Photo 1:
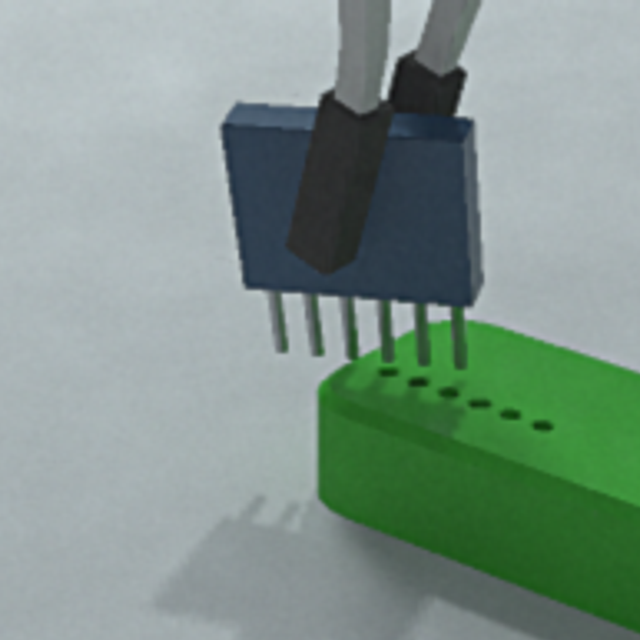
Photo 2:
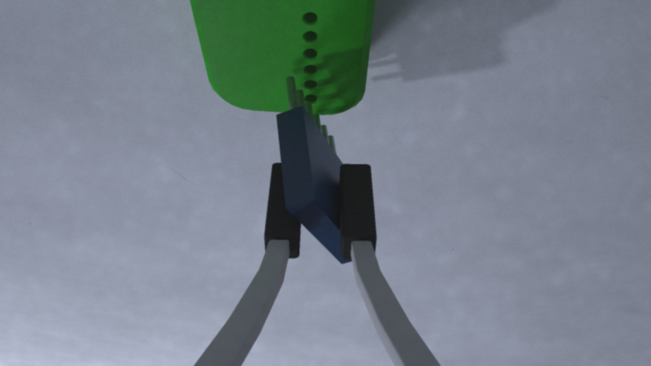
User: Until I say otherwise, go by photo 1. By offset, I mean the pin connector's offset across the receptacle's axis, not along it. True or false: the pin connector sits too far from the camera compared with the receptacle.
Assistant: True
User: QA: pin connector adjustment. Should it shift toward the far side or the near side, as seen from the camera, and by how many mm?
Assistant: Near side, 9 mm
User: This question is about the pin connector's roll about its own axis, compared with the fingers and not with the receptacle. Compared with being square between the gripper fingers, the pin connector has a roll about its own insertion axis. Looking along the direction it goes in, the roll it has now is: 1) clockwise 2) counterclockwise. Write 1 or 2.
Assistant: 2
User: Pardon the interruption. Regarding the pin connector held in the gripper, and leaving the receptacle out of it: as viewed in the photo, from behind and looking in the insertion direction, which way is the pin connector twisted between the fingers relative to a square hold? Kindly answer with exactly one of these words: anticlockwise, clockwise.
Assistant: anticlockwise
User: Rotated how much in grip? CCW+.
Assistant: +22°
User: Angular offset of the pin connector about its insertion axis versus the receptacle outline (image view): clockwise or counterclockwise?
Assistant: counterclockwise
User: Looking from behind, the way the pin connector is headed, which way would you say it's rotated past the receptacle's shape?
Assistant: Counterclockwise.
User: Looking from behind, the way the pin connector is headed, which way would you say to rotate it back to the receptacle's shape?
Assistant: Clockwise.
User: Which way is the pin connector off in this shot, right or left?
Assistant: It's off to the left.
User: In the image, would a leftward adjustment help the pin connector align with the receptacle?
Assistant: No
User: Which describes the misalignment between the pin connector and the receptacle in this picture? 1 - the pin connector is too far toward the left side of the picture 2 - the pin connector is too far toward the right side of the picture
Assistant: 1
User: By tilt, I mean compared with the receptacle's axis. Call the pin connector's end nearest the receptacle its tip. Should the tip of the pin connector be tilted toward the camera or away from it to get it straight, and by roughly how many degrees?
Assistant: Toward the camera, 10°
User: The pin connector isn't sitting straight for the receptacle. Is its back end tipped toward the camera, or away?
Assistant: Toward
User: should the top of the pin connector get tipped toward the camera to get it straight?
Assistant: no
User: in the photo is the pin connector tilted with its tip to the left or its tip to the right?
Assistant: right
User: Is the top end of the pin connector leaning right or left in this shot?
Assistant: Left.
